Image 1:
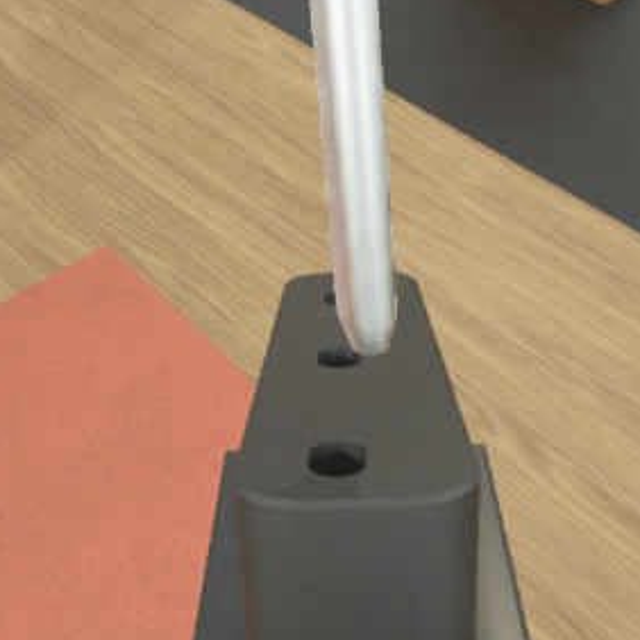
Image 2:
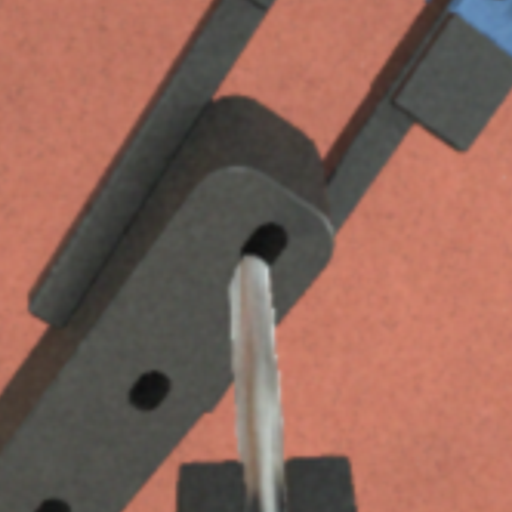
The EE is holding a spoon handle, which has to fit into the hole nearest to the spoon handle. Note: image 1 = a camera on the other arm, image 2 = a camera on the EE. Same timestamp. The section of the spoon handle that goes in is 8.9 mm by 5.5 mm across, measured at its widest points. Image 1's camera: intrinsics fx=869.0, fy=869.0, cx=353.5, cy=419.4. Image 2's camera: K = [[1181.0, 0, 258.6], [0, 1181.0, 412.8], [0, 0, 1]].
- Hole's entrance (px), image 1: (337, 458)
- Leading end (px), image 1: (369, 349)
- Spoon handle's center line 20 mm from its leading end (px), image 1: (355, 161)
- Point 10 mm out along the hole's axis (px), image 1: (334, 377)
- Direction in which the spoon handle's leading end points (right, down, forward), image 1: [0.08, 0.94, 0.34]
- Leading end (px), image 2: (248, 269)
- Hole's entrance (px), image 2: (264, 246)
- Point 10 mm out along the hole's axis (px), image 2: (265, 273)
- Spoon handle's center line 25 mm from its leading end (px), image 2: (254, 355)
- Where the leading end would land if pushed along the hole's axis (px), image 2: (246, 233)
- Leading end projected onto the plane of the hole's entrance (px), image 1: (371, 458)

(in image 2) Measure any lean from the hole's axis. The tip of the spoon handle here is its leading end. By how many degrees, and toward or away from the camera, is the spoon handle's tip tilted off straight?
4 degrees, toward the camera.

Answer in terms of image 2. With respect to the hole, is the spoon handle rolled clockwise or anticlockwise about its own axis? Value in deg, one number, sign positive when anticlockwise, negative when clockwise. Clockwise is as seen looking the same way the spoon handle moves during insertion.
18

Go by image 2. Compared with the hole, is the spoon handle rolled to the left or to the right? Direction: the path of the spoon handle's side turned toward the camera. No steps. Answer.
Left

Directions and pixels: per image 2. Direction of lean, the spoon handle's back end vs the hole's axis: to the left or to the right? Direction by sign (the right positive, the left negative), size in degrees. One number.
1

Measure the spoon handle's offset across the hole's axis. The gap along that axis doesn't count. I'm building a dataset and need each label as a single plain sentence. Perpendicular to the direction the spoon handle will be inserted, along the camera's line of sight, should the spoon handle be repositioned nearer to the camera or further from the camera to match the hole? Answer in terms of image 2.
It should be repositioned further from the camera.

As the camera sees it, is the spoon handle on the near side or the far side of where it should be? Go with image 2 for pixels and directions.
the near side

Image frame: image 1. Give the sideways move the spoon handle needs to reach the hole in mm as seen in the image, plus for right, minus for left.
-4.0 mm

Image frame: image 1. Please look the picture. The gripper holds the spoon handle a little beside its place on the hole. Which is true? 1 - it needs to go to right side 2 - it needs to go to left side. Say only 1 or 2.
2
